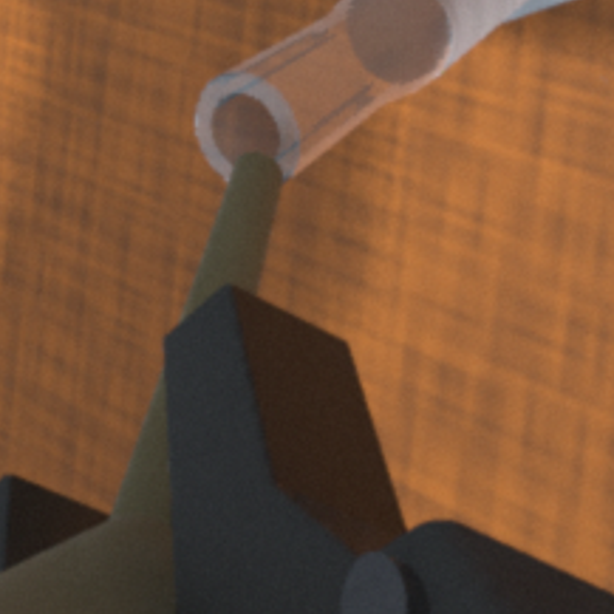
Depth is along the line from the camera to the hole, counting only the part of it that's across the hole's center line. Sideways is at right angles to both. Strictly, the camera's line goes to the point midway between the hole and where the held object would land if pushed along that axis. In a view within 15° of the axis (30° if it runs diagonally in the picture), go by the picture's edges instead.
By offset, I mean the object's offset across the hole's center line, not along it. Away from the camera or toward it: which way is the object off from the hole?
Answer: toward

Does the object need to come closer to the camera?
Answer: No.

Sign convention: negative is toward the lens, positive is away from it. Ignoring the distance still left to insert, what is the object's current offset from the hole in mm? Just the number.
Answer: -2

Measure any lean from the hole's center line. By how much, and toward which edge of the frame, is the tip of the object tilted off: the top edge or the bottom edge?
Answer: 21° toward the top edge

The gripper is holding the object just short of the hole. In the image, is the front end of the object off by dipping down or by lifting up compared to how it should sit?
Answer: up

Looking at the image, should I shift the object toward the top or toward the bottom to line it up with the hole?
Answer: Shift it toward the top of the image.

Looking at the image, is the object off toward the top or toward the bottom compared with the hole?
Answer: It's off toward the bottom of the image.

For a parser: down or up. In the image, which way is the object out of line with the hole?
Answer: down
